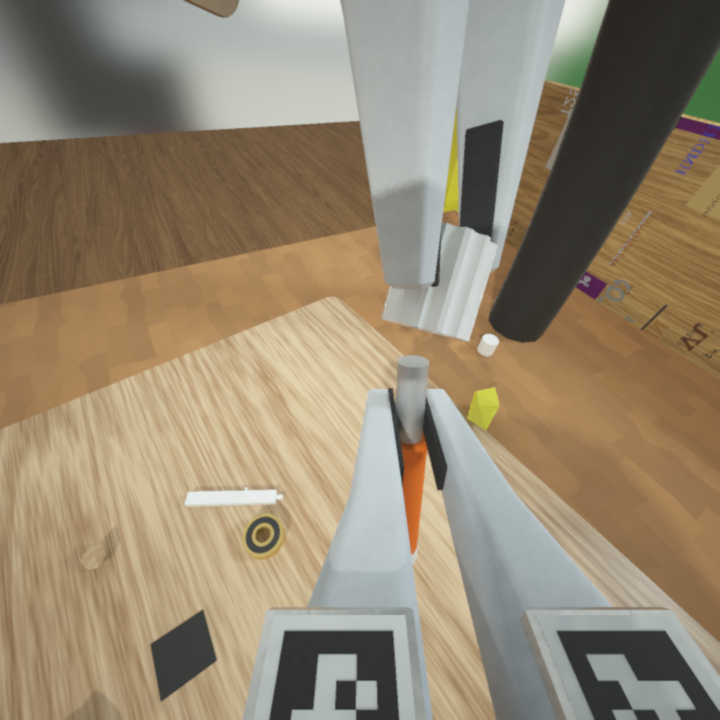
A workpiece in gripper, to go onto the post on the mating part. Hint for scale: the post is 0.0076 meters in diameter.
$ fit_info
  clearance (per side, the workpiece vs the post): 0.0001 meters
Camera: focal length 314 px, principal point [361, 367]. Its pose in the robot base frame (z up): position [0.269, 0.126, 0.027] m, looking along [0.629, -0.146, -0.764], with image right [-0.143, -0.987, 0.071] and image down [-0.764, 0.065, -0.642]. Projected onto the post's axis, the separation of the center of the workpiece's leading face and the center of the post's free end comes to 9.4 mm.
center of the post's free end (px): [413, 361]
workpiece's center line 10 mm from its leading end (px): [437, 283]
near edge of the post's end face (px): [412, 367]
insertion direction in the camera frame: [0.00, 0.91, 0.41]
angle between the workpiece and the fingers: 22°
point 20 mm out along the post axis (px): [419, 276]
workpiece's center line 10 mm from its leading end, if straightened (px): [427, 282]
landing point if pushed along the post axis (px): [420, 369]
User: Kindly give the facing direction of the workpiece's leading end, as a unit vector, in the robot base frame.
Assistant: [-0.61, 0.29, -0.74]
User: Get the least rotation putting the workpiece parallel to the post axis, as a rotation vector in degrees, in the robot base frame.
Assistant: [-15, -13, 8]
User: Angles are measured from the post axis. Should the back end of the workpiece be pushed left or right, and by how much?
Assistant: Left, 11°
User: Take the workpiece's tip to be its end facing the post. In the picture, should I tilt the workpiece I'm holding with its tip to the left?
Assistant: No
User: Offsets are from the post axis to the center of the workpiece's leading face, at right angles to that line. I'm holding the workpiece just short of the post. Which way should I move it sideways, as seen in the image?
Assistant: Left.
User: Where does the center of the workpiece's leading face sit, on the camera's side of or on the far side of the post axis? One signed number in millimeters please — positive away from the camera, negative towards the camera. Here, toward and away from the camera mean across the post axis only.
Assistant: -4.4
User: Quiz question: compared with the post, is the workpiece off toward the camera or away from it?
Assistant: Toward it
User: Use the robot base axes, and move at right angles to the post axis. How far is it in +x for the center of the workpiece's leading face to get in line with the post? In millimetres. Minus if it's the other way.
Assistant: 4.3
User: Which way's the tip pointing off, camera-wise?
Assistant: Toward the camera.
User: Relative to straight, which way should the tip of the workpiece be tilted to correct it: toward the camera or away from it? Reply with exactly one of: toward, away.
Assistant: away
